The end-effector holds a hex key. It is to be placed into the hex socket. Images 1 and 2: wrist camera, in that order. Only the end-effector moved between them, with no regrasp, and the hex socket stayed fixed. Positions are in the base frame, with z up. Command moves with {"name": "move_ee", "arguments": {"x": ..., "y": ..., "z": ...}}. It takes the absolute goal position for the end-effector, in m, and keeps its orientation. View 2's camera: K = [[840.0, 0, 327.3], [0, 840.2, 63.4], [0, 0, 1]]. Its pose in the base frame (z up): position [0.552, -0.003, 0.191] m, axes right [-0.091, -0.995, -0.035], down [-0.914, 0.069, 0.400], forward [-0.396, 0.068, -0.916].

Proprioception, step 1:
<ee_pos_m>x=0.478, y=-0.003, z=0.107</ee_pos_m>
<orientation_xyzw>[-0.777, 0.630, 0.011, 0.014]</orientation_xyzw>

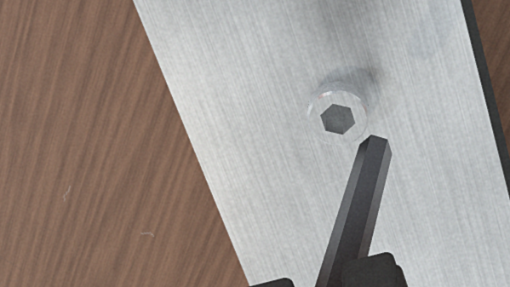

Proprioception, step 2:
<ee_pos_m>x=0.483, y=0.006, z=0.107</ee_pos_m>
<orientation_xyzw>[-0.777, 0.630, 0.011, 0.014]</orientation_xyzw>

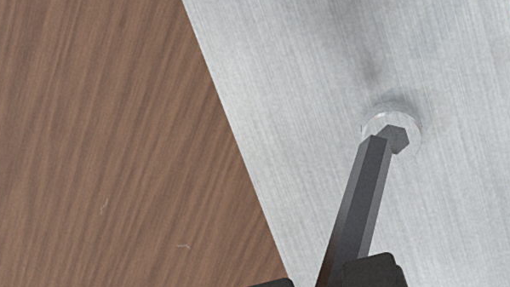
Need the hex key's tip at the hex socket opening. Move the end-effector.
{"name": "move_ee", "arguments": {"x": 0.479, "y": 0.003, "z": 0.097}}
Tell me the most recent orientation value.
[-0.777, 0.630, 0.011, 0.014]
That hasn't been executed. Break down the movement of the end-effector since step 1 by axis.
x=0.005, y=0.009, z=0.000
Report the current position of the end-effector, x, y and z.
x=0.483, y=0.006, z=0.107
